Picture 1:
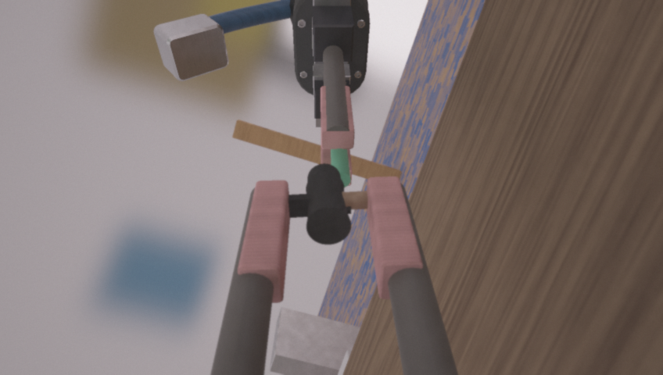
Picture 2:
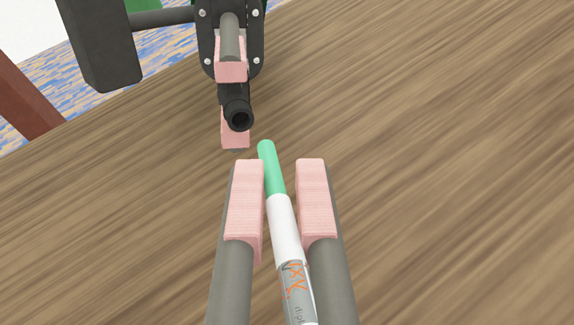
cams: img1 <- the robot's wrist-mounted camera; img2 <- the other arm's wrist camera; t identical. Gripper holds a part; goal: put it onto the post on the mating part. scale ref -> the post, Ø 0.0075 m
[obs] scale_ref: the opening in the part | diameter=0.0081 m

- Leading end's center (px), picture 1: (324, 178)
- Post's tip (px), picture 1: (341, 180)
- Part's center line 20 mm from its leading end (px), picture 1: (326, 207)
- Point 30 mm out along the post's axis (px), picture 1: (345, 230)
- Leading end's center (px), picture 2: (240, 120)
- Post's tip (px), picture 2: (265, 146)
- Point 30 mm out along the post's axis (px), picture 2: (258, 113)
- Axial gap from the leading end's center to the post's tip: 11.9 mm
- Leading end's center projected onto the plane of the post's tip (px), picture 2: (242, 134)
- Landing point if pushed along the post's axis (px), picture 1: (323, 160)

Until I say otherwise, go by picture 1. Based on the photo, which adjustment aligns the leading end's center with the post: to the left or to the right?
Right

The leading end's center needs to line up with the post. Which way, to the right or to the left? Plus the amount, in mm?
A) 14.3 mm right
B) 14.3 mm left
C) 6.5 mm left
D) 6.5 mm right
D

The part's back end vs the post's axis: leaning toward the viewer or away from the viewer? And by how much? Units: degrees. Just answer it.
7 degrees toward

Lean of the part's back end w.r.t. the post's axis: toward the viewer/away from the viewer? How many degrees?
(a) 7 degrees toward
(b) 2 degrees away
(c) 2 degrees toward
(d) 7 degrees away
a

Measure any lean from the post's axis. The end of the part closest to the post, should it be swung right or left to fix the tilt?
It should be swung right.

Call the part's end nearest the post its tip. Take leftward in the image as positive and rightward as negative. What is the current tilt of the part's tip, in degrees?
2°

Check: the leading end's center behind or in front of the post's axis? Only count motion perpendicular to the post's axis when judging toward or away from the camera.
In front

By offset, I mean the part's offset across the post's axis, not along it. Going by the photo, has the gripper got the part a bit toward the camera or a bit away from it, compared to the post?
A bit toward the camera, 9.6 mm.
